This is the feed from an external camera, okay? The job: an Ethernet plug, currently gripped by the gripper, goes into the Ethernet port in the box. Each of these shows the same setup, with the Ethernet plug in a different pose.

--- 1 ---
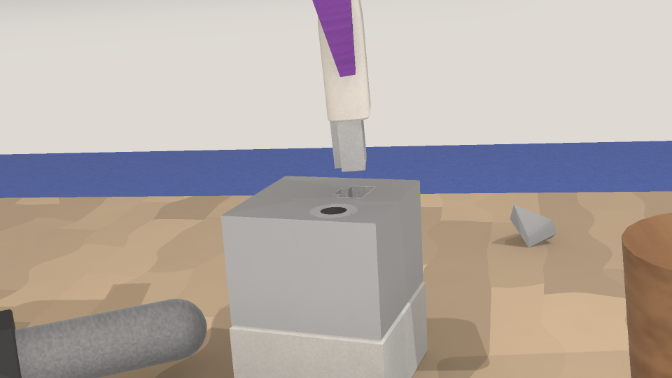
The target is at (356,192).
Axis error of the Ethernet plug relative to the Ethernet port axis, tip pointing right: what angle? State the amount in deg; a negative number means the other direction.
2

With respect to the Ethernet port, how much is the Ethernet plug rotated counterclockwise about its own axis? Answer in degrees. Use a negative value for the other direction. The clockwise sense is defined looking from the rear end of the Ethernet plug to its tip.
16

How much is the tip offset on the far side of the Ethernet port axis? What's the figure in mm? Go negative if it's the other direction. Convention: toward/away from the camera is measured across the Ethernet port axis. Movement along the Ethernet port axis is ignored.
0.0
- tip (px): (354,164)
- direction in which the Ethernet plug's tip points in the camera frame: [0.10, 0.93, 0.35]

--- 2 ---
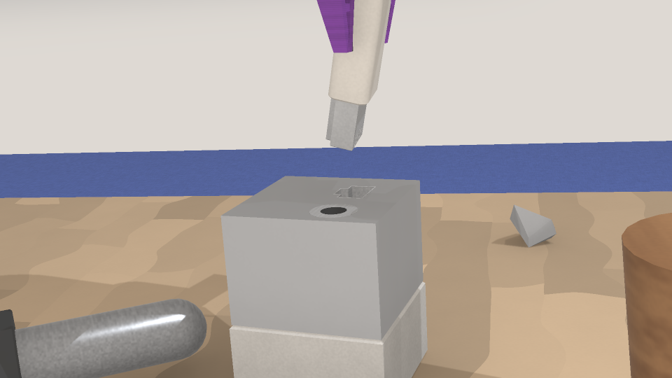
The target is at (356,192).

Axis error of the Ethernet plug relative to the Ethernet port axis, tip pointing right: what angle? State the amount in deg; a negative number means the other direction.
-10

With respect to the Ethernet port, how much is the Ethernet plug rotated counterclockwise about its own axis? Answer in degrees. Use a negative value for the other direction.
5

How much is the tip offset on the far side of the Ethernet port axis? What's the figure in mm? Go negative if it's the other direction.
6.9
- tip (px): (346,140)
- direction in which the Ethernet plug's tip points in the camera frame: [-0.12, 0.86, 0.50]

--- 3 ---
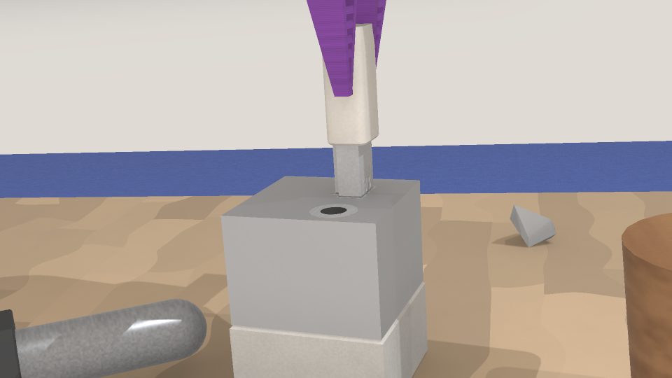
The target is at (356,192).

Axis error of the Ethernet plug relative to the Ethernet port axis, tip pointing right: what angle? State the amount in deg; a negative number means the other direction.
0

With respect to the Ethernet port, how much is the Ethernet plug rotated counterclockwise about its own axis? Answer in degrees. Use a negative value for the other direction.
0

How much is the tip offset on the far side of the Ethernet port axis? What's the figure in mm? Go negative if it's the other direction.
0.0
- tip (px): (356,191)
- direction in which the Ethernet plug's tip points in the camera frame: [0.06, 0.97, 0.25]

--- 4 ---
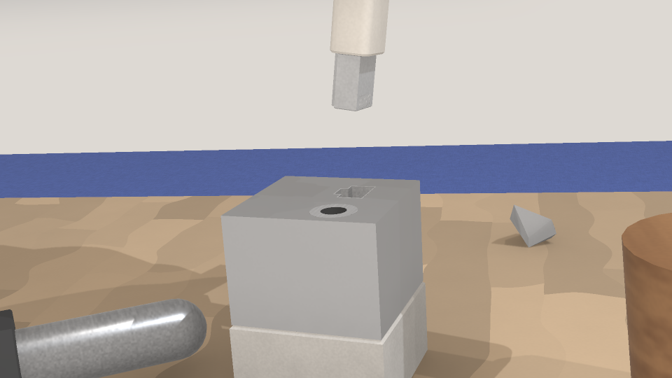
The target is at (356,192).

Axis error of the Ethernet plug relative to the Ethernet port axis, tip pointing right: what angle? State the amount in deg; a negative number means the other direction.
-8

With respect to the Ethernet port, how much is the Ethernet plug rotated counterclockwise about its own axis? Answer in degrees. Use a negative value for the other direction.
-4

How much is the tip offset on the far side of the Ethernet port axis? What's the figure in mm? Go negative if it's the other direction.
-2.0
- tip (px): (353,107)
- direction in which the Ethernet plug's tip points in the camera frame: [-0.07, 0.96, 0.25]

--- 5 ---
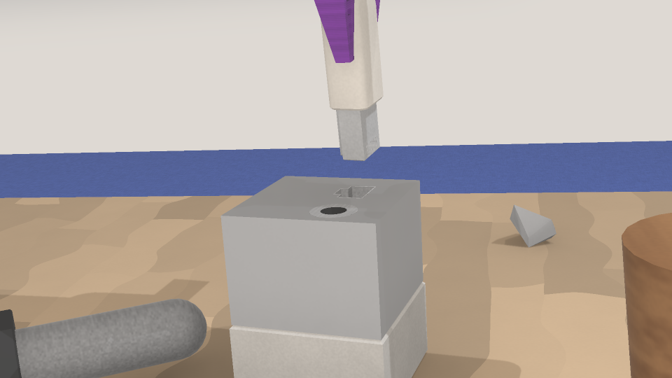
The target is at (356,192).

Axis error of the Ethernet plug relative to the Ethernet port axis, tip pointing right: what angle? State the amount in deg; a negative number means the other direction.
2

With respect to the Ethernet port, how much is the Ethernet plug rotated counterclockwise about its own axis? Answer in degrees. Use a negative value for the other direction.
-5

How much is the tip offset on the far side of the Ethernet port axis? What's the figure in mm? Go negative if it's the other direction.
1.0
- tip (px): (361,153)
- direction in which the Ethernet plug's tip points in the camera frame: [0.10, 0.93, 0.36]

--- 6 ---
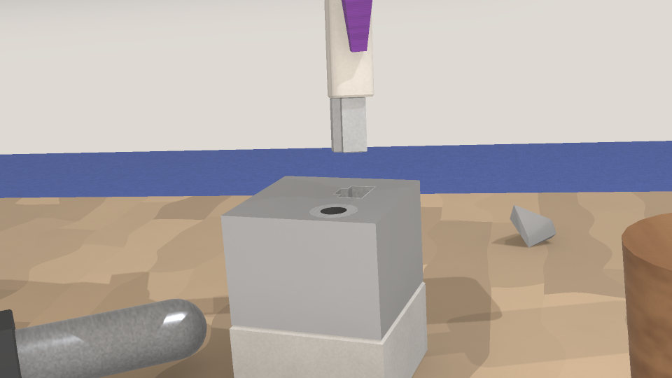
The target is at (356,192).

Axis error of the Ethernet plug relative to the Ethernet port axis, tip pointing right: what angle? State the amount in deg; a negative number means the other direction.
-1

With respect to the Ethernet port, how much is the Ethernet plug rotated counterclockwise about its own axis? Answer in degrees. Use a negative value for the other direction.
28

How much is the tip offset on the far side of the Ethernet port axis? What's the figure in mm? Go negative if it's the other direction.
-2.5
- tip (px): (352,151)
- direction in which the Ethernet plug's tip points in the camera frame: [0.03, 0.99, 0.11]

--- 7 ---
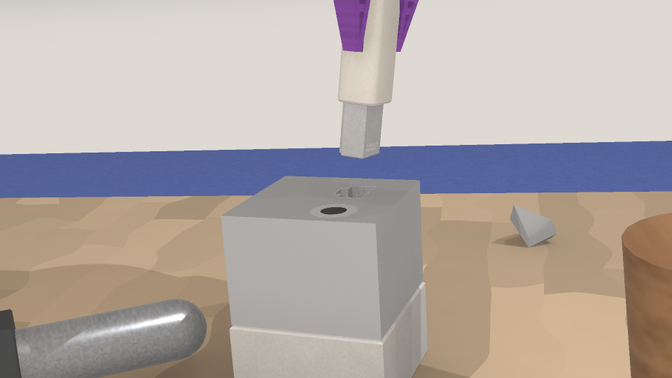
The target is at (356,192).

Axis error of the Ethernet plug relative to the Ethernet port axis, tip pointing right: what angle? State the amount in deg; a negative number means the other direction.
-8

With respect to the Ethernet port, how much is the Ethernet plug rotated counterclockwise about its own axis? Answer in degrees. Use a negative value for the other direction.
-6

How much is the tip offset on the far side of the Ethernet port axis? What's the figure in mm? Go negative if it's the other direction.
-0.6
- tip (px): (360,154)
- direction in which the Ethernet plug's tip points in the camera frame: [-0.08, 0.97, 0.21]

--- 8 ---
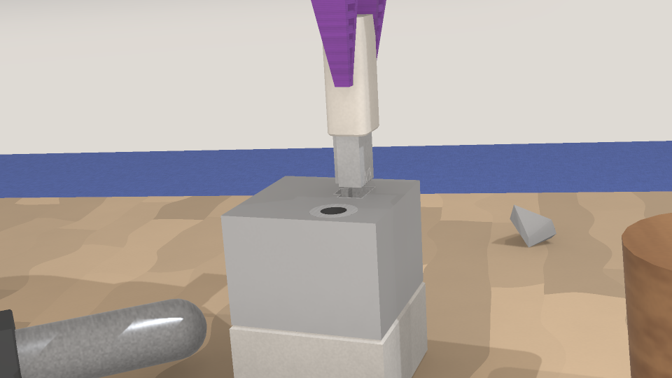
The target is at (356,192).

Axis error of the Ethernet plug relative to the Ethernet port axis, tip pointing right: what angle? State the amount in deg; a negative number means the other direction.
0

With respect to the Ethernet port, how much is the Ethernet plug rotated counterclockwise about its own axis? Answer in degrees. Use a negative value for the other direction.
0

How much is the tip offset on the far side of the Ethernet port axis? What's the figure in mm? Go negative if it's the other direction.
0.0
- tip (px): (356,182)
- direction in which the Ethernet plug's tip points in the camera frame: [0.06, 0.96, 0.26]
